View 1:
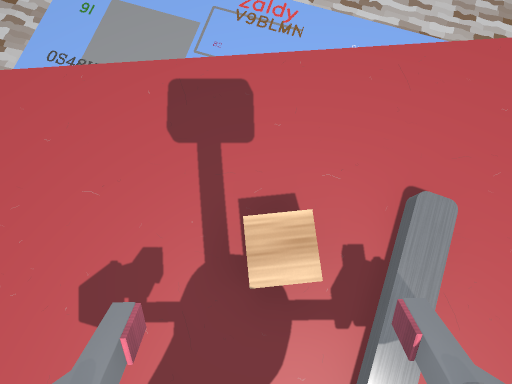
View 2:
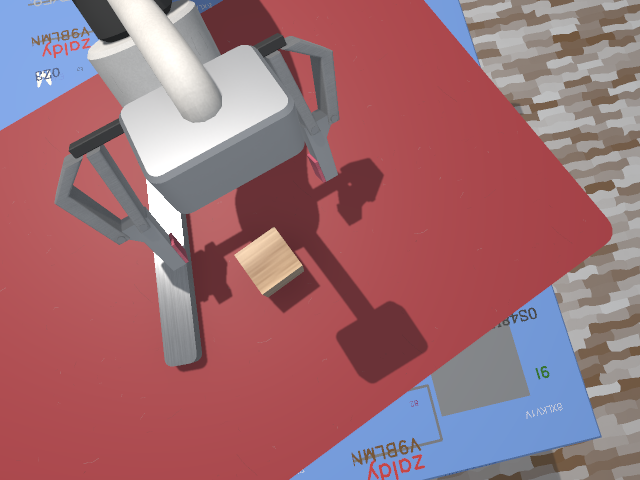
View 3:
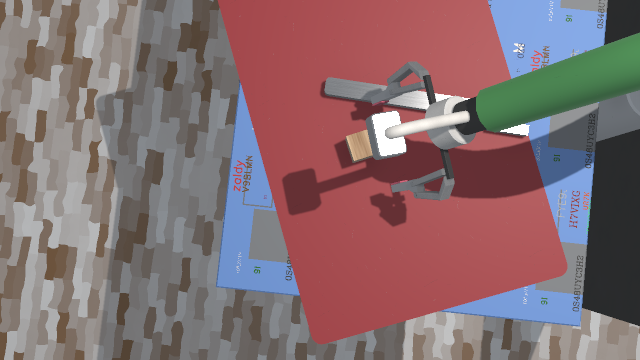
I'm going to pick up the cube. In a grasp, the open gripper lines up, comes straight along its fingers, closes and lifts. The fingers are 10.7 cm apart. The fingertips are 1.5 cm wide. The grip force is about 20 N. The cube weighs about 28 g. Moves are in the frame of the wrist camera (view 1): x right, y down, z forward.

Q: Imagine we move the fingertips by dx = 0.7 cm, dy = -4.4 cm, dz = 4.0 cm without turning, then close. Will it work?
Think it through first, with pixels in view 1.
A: Open fingertips: [182, 208] and [375, 205]
Their height above the table: 2.4 cm
Way in: clear.
The fingers overlap it by 2.1 cm from their tips.
Width at the pads: 3.6 cm
Once gripped, the pads press on it head-on.
Weight: about 28 g
Center of mass: [279, 249]
The pads can hold that.
Answer: Yes.
